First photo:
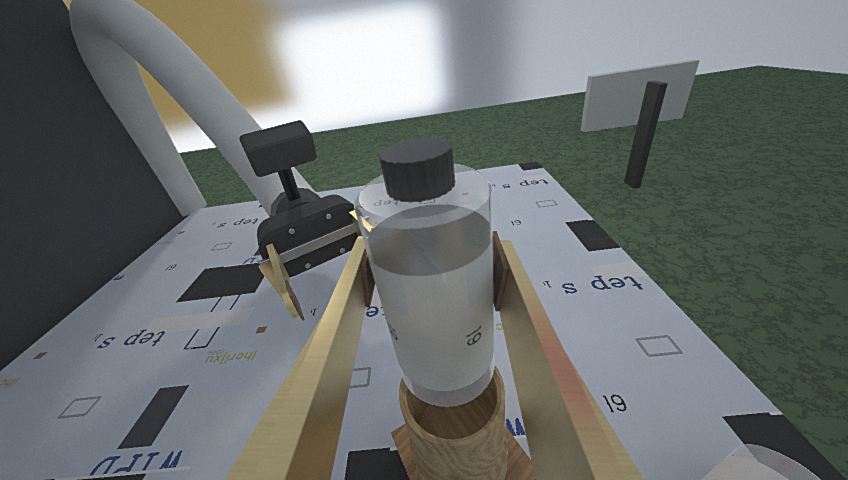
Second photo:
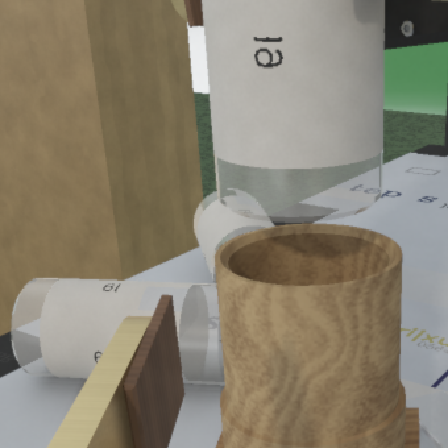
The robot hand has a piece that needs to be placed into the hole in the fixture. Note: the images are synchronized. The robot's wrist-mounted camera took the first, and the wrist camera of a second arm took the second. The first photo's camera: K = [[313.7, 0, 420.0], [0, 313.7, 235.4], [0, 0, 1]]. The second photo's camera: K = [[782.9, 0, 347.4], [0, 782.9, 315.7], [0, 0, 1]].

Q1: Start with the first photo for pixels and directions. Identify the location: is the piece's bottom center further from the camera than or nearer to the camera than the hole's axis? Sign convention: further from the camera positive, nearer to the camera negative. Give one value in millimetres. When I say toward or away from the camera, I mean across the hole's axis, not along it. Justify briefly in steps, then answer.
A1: The first photo: bottom at [447, 362], hole at [450, 387]
The second photo: bottom at [300, 199], hole at [308, 252]
Let g be the gap along the axis, d the offset away from the first photo's camera, and s the offset to the right in the first photo
s ≈ 0.1 mm
In the first photo it looks 10.8 mm out along the axis: 0.51 g + 0.86 d = 10.8
In the second photo it looks 14.1 mm out along the axis: 0.94 g - 0.29 d + 0.18 s = 14.1
Solving: g = 15.9 mm, d = 3.1 mm
Answer: +3.1
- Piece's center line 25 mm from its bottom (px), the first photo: [441, 327]
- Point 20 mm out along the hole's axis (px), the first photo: [446, 363]
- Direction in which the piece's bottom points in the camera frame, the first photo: [0.14, 0.83, 0.54]
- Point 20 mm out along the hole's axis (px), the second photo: [306, 181]
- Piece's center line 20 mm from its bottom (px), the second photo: [298, 124]
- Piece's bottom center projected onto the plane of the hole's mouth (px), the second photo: [302, 255]
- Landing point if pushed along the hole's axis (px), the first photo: [450, 382]
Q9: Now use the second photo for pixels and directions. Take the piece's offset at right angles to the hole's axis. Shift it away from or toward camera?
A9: Away
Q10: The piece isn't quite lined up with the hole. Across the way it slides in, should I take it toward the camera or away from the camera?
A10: away
